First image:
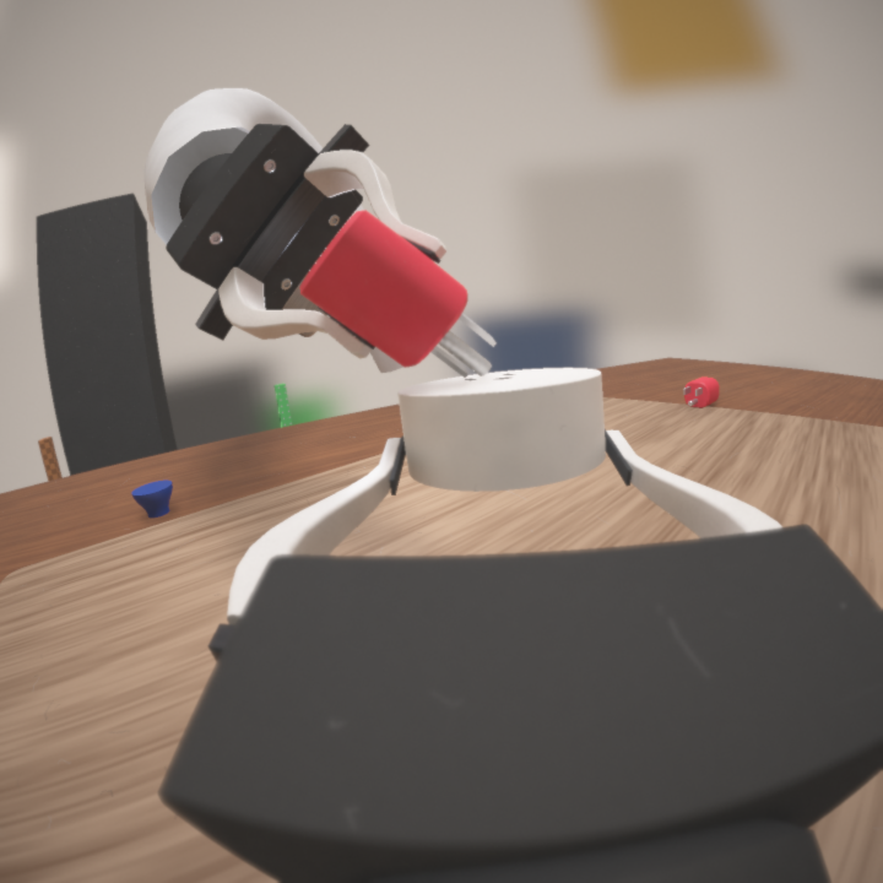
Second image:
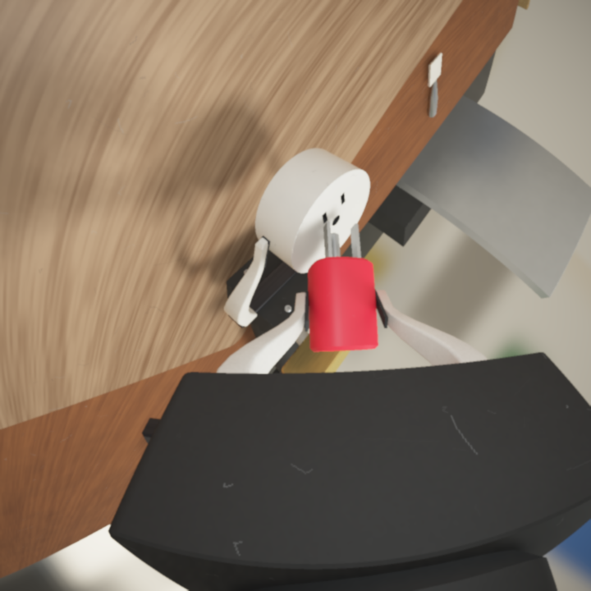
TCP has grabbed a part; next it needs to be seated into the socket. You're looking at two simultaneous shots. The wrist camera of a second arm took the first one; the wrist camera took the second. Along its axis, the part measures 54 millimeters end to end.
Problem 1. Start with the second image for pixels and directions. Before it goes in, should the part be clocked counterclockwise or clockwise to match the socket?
counterclockwise

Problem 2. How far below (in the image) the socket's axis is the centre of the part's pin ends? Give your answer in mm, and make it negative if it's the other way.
5.3

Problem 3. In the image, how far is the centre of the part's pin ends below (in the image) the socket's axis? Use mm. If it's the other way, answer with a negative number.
5.3

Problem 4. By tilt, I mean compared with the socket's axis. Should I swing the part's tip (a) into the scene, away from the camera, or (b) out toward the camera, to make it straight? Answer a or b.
b

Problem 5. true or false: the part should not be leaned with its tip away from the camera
true

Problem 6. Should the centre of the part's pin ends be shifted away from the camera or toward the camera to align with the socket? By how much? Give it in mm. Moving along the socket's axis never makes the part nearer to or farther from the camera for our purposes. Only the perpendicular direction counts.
0.7 mm toward

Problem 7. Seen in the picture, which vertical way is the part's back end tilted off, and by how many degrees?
Down, 46°
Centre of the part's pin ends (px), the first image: [482, 363]
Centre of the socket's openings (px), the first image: [495, 377]
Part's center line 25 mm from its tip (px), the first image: [415, 311]
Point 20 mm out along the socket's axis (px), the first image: [488, 311]
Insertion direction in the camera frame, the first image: [0.12, 0.97, 0.21]
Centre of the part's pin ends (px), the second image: [337, 229]
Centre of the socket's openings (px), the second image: [335, 214]
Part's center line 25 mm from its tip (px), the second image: [340, 282]
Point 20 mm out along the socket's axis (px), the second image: [369, 237]
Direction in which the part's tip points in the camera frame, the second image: [-0.02, -0.98, 0.20]
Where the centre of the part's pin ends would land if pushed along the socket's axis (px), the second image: [329, 223]
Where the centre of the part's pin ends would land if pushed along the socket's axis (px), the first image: [484, 379]
